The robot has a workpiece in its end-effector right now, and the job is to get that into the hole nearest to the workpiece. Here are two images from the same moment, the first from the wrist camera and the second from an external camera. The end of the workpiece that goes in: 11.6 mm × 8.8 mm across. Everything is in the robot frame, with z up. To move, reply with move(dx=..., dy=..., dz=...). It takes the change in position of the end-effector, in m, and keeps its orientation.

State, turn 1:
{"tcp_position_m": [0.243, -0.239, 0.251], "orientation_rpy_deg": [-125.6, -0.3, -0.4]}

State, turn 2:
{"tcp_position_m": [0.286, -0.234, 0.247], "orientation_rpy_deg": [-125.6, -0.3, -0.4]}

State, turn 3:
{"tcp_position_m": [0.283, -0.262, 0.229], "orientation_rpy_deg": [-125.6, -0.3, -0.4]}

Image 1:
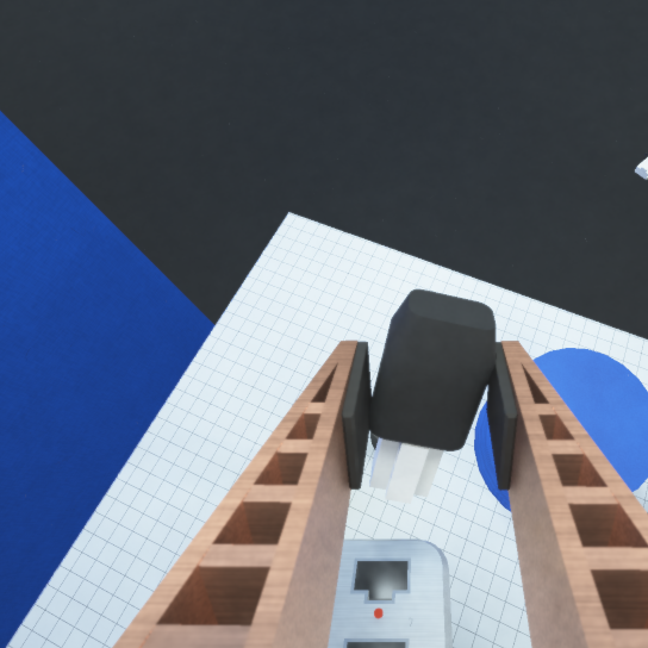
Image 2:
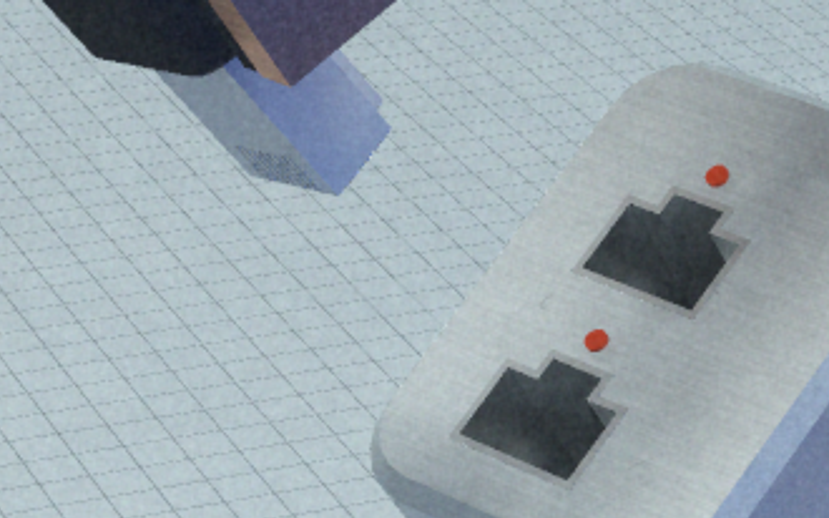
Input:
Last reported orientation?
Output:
[-125.6, -0.3, -0.4]
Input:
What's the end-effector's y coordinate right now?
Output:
-0.262
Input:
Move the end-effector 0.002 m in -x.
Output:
move(dx=-0.002, dy=0.000, dz=0.000)
